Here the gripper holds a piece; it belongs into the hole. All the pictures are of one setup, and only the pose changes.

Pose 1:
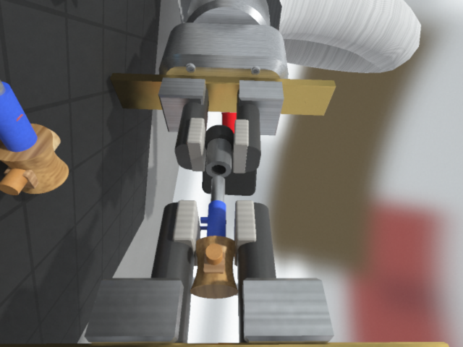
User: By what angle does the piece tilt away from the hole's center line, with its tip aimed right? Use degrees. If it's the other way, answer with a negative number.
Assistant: 0.0

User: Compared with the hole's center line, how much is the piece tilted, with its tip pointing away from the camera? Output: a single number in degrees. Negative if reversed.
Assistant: 0.0

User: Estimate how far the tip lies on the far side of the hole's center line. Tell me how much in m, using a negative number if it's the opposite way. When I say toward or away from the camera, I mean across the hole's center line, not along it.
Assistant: 0.0000

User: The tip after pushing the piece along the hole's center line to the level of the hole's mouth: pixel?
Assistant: [218, 169]

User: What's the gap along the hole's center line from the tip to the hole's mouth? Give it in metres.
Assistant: 0.0056 m

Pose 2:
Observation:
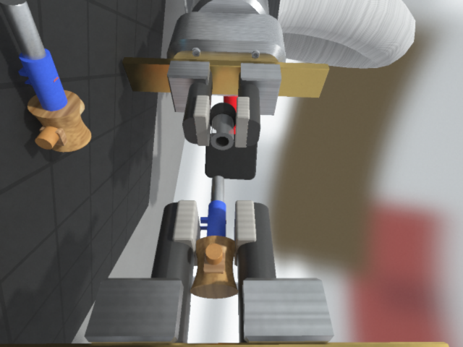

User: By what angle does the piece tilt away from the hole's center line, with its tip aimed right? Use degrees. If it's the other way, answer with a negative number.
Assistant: 0.0

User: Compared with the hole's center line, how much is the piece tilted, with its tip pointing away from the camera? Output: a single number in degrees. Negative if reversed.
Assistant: 0.0

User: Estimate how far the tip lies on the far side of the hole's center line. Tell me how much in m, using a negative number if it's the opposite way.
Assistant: 0.0001

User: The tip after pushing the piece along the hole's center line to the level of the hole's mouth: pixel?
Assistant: [219, 141]

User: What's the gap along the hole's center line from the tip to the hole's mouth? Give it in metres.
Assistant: 0.0244 m

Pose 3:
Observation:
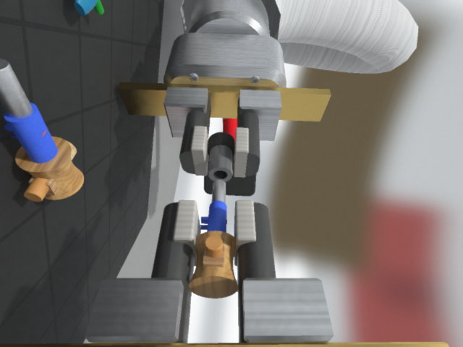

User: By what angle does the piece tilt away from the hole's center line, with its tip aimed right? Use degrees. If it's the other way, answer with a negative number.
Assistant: 1.1

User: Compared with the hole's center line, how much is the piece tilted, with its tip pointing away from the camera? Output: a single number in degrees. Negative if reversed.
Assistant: 8.5

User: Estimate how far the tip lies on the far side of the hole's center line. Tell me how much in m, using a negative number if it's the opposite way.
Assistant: -0.0054

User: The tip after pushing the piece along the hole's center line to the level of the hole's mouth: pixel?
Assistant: [219, 167]

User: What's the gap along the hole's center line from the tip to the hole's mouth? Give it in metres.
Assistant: 0.0095 m

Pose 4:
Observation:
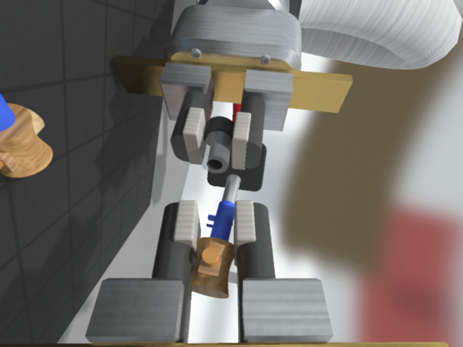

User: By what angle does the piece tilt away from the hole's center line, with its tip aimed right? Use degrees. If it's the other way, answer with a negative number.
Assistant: 6.3

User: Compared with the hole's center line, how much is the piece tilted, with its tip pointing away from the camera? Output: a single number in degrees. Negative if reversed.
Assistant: -3.2

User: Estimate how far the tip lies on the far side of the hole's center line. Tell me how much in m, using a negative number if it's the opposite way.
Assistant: 0.0043

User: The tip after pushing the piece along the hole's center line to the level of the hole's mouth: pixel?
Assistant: [234, 173]

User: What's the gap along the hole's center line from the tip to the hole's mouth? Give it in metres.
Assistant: 0.0024 m
